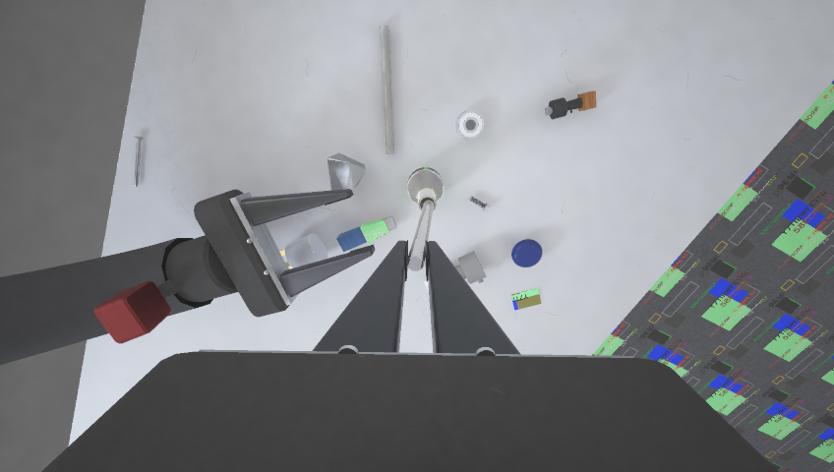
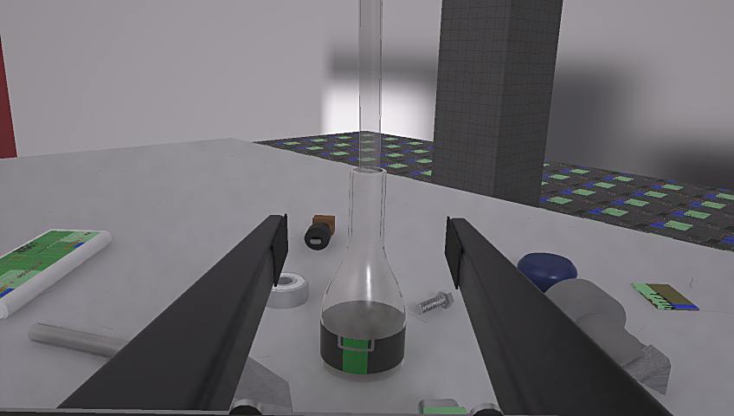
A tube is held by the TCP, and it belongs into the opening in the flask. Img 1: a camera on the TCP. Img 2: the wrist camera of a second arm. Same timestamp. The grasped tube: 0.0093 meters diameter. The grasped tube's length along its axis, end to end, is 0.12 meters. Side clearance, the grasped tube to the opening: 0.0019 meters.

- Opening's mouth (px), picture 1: (427, 204)
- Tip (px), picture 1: (428, 205)
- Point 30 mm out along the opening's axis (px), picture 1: (428, 214)
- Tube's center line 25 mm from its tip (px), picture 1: (426, 213)
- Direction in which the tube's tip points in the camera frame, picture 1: [0.09, -0.35, 0.93]
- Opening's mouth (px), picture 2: (368, 170)
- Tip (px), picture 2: (369, 168)
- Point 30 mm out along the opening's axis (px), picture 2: (370, 99)
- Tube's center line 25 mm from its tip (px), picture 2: (370, 110)
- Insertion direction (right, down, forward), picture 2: [-0.03, 0.96, 0.27]
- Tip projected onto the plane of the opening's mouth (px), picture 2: (369, 169)
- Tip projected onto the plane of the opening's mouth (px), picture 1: (428, 204)

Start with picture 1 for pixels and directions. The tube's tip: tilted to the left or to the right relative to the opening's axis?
Right

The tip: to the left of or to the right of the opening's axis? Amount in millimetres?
1.2 mm right

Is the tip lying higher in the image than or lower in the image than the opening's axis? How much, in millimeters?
0.4 mm lower

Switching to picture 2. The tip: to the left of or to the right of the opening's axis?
Right

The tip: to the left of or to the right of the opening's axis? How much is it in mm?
0.7 mm right
